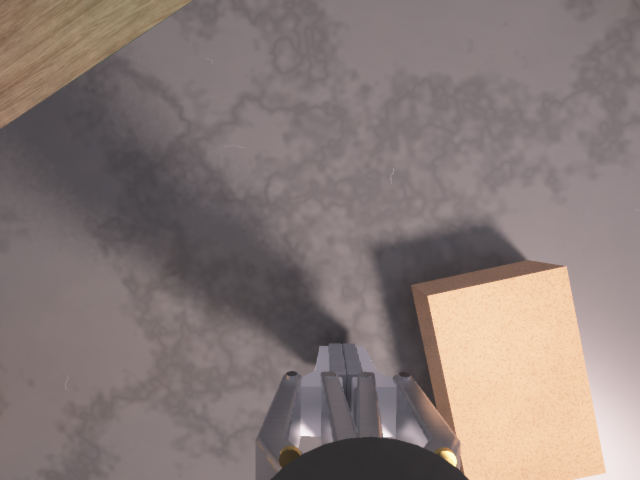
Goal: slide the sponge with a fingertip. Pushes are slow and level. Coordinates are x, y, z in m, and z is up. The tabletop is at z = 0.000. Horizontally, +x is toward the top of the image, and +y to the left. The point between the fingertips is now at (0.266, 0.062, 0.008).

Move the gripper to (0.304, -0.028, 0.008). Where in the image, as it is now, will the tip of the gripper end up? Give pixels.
(518, 290)

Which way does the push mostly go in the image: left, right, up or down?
right

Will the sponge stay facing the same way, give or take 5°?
No

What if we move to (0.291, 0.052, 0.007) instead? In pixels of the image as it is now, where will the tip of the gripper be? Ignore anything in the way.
(359, 315)

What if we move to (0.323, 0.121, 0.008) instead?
(225, 252)

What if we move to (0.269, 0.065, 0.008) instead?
(334, 359)
